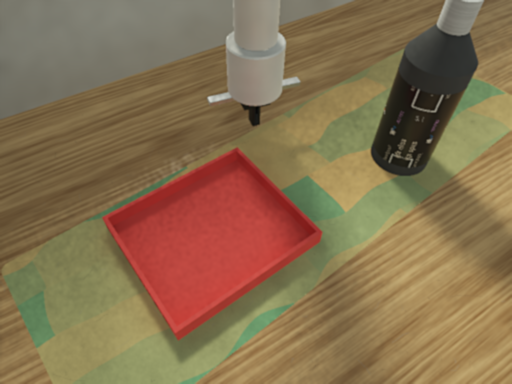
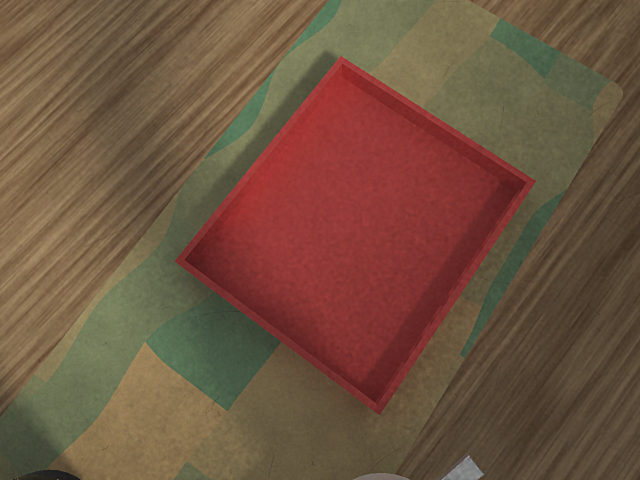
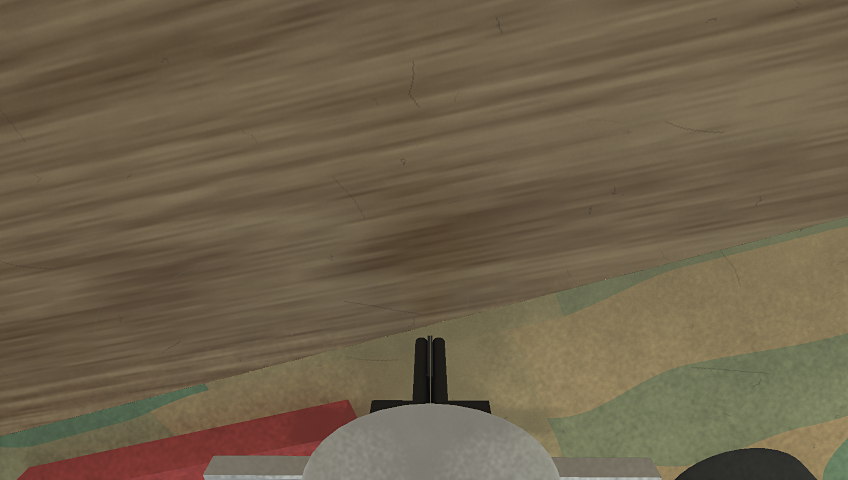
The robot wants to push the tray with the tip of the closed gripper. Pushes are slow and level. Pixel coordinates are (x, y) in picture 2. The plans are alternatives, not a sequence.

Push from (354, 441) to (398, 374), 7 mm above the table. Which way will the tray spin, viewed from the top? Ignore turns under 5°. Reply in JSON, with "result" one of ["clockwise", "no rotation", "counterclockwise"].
{"result": "counterclockwise"}

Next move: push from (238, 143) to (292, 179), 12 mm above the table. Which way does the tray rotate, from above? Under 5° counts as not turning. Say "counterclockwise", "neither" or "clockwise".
neither

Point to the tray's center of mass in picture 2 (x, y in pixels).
(357, 226)

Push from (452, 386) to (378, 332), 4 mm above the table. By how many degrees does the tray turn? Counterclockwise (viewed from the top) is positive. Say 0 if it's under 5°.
-10

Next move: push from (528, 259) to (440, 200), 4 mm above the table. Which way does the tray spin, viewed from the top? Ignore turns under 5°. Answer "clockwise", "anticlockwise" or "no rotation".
anticlockwise

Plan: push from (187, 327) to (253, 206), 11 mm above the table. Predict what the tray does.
It slides, and turns clockwise by about 20° (seen from above).

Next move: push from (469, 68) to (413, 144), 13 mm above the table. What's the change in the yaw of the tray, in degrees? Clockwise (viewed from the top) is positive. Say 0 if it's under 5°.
0

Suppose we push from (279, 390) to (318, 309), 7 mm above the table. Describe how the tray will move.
It slides along with almost no turn.

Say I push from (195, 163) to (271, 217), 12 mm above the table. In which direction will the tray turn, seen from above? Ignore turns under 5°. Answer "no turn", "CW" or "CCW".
CCW

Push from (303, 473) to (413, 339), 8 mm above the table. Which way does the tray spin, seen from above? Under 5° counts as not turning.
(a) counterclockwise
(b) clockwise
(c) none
a
